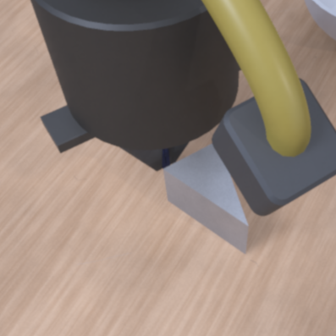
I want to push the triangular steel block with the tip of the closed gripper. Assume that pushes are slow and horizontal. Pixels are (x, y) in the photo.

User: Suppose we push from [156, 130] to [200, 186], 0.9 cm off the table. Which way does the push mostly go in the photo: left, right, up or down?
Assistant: down

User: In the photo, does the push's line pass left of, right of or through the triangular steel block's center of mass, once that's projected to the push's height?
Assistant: Through it

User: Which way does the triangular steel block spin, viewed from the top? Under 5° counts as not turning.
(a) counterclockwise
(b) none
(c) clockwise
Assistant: b
